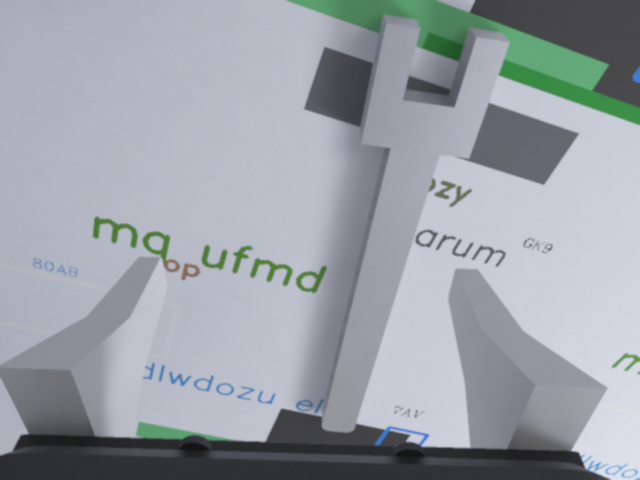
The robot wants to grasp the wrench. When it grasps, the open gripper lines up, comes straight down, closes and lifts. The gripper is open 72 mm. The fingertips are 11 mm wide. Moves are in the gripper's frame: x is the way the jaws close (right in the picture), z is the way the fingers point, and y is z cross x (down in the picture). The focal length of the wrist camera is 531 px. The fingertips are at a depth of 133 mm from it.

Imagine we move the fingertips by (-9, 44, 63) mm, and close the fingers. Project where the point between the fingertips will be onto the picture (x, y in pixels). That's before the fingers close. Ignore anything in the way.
(286, 254)

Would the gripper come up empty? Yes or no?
Yes
